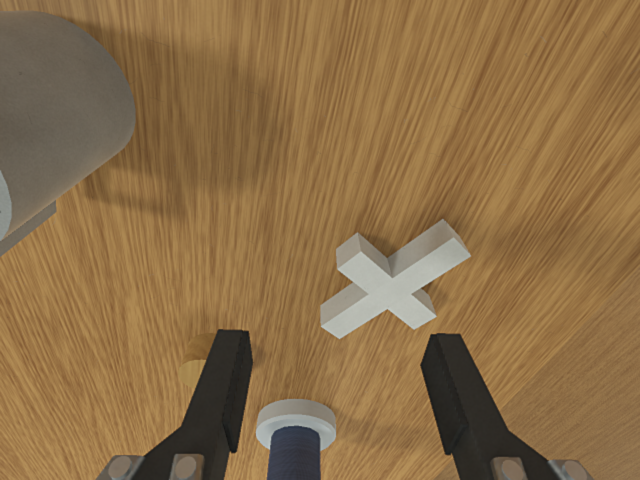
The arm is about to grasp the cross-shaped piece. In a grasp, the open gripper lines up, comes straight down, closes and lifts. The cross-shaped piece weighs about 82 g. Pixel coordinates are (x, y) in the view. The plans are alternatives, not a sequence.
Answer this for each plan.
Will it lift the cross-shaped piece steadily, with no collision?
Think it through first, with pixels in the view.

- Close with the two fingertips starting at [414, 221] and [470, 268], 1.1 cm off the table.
Way in: clear.
The fingers overlap it by 1.1 cm from their tips.
Width at the pads: 2.2 cm
Once gripped, the pads press on it head-on.
Weight: about 82 g
Center of mass: [387, 283], 4.9 cm horizontally from the middle of where it's gripped
The pads can hold that.
Answer: Yes.

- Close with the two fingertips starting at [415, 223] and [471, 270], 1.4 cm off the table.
Way in: clear.
The fingers overlap it by 0.9 cm from their tips.
Width at the pads: 2.2 cm
Once gripped, the pads press on it head-on.
Weight: about 82 g
Center of mass: [387, 283], 5.0 cm horizontally from the middle of where it's gripped
The pads can hold that.
Answer: Yes.
